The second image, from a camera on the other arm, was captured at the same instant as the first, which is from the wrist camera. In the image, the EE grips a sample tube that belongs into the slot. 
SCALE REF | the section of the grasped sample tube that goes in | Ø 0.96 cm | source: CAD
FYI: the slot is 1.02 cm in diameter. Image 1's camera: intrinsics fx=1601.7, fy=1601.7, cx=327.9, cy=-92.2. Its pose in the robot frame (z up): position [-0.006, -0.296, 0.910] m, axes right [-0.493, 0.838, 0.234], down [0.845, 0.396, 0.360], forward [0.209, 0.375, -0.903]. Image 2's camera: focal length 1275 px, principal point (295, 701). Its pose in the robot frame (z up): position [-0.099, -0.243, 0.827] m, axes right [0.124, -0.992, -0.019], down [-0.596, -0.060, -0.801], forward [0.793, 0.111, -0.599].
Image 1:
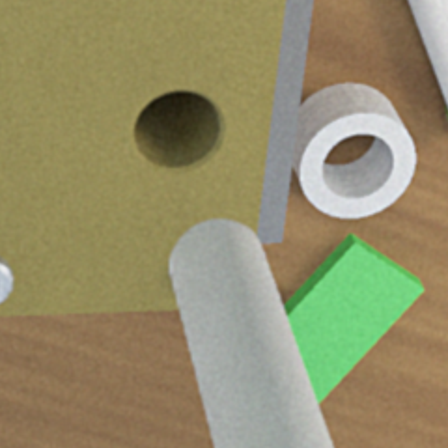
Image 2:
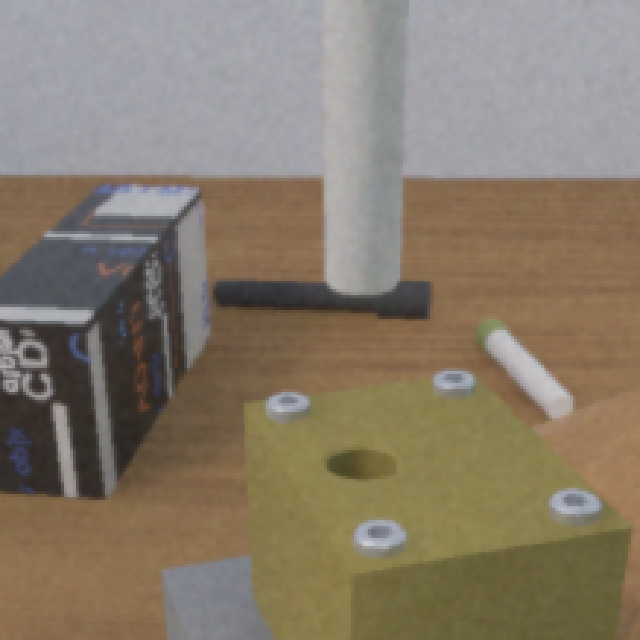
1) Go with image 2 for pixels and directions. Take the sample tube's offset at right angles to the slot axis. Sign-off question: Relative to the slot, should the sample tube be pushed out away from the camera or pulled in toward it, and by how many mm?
In toward the camera, 1 mm
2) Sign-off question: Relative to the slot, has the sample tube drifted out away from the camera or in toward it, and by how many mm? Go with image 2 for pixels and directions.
Out away from the camera, 1 mm
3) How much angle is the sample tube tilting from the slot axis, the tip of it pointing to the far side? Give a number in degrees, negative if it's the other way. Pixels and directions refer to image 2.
0
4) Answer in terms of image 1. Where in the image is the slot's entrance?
(178, 131)
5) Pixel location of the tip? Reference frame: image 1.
(214, 255)
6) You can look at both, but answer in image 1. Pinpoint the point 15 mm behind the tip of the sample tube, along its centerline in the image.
(241, 344)
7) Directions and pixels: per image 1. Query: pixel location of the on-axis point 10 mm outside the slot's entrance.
(191, 175)
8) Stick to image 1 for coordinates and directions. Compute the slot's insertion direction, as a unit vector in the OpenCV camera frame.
[-0.23, -0.36, 0.90]
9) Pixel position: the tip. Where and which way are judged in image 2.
(362, 283)
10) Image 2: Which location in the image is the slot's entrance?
(362, 461)
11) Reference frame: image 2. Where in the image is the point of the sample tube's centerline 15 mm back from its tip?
(364, 160)
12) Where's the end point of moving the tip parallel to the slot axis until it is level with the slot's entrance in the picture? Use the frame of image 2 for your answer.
(360, 459)
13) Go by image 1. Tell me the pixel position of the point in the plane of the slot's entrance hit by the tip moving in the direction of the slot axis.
(178, 137)
